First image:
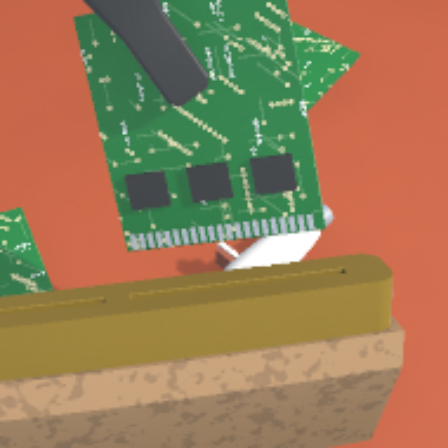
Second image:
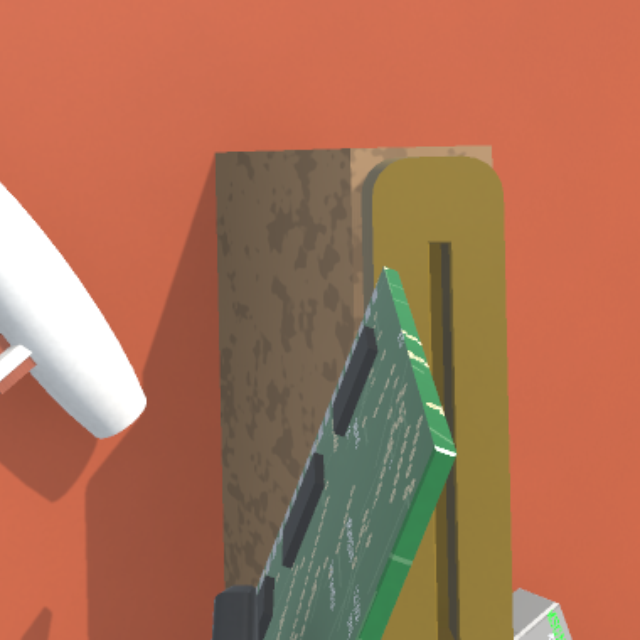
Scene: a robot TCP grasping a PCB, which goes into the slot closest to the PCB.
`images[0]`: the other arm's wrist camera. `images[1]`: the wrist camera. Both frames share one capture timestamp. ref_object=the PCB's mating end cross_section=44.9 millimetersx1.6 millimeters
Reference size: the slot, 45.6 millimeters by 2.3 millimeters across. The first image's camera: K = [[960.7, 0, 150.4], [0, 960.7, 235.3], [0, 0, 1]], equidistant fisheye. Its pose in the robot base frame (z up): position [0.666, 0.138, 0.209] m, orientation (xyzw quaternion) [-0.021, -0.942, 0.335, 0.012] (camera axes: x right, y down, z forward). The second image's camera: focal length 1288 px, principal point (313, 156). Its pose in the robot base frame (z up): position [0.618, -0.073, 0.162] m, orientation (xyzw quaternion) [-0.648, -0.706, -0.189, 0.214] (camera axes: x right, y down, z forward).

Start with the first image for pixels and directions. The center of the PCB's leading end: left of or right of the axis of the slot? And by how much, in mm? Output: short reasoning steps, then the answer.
Leading end at (224, 240), slot at (239, 283)
Gap along the axis ≈ 4.0 mm
Pushed straight in, it lands at (225, 256)
Its miss has a component of 12.8 px left
Scale that way ≈ 4.66 px/mm
Offset = 12.8 / 4.66 = 2.7 mm
So: Left, 2.7 mm
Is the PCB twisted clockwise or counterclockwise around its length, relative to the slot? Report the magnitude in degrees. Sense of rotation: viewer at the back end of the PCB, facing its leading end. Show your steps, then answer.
Across its leading end, its midline runs from (130, 250) to (324, 228)
Matched to the slot, that would run from (127, 264) to (320, 216)
So it's rolled about 22° clockwise
So: Clockwise, 22°
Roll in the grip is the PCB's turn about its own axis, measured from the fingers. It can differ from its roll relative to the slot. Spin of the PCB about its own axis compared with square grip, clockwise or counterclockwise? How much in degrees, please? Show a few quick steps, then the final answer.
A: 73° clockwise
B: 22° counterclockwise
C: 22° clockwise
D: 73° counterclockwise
Across its leading end, its midline runs from (130, 250) to (324, 228)
Square in the fingers, that would run from (127, 264) to (320, 216)
So it's rolled about 22° clockwise
So: C
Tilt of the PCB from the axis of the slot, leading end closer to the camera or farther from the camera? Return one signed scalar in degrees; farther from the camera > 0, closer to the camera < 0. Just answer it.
-2
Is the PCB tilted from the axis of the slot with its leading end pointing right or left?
Right
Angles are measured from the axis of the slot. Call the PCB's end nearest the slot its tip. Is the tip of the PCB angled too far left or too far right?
Too far right
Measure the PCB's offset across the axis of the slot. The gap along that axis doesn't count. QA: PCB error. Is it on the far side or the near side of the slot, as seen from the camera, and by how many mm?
Far side, 14.5 mm
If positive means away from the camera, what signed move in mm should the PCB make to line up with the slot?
-14.5 mm
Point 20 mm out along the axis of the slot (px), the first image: (236, 192)
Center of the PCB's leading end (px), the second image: (315, 457)
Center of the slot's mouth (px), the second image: (443, 445)
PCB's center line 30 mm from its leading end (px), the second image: (319, 584)
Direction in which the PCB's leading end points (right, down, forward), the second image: [-0.01, -0.13, 0.99]
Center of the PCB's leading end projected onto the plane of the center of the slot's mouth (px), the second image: (313, 448)
